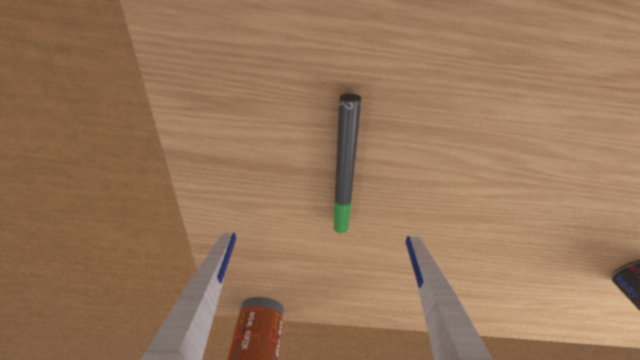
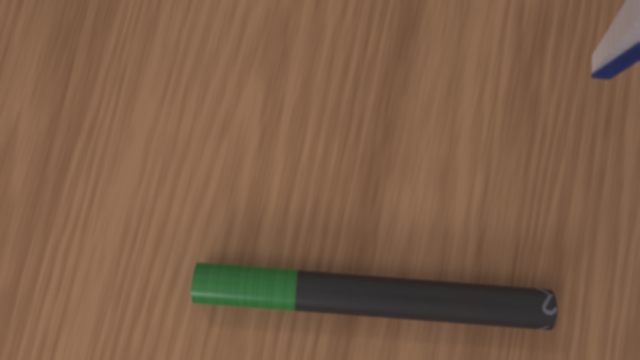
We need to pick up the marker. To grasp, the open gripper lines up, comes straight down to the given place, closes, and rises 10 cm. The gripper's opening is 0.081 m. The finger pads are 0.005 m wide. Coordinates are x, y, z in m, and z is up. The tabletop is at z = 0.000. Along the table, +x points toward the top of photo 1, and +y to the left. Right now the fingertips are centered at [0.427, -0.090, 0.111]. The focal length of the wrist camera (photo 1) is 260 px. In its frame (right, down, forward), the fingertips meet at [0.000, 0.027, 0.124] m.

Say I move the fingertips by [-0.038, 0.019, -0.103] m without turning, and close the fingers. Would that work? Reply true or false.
false

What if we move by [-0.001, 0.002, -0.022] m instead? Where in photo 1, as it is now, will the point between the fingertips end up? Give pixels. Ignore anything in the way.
[316, 205]

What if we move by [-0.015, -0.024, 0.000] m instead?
[366, 256]

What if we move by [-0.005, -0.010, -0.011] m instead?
[339, 227]

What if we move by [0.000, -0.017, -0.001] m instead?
[355, 236]

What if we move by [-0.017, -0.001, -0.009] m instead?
[323, 244]

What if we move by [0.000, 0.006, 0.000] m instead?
[308, 236]

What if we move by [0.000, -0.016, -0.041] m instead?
[347, 183]

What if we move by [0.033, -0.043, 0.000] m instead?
[429, 185]
